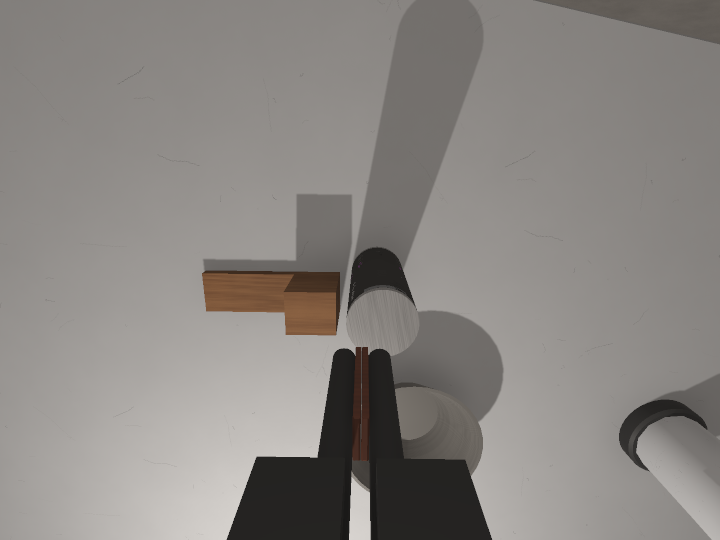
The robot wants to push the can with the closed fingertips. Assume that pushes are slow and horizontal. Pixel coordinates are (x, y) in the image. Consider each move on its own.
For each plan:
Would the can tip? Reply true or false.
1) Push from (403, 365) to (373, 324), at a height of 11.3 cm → true
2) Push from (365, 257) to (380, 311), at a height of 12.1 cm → true
